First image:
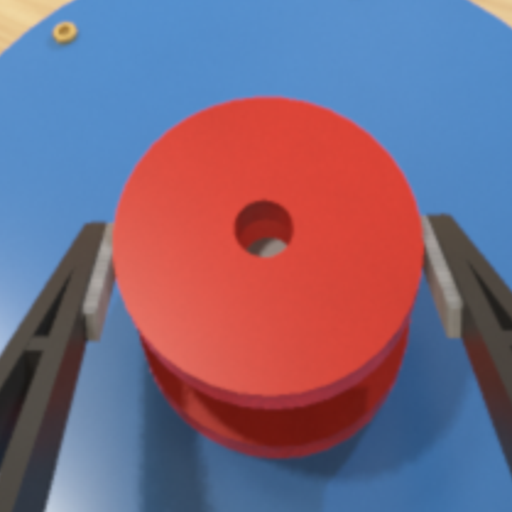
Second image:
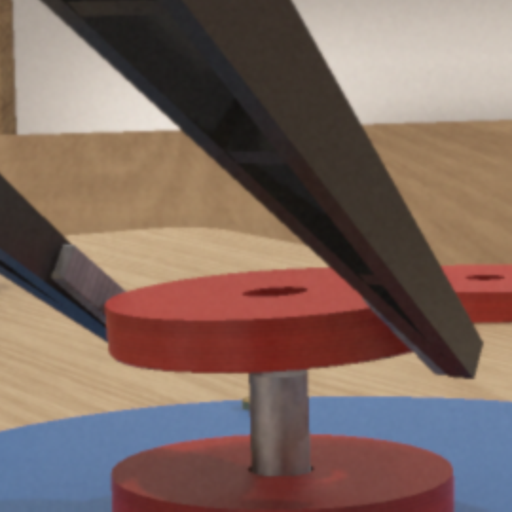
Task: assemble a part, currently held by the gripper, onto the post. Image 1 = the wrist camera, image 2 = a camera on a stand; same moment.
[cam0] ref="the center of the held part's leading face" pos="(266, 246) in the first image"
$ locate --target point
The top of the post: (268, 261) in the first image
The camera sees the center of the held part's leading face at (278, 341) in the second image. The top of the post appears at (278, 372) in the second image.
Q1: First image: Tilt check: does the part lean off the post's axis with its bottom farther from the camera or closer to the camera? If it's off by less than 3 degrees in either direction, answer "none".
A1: none
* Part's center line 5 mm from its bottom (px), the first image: (264, 232)
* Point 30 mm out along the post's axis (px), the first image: (263, 156)
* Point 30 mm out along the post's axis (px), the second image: (271, 133)
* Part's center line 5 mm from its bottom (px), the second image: (275, 302)
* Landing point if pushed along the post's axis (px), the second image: (279, 371)
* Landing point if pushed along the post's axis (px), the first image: (266, 257)
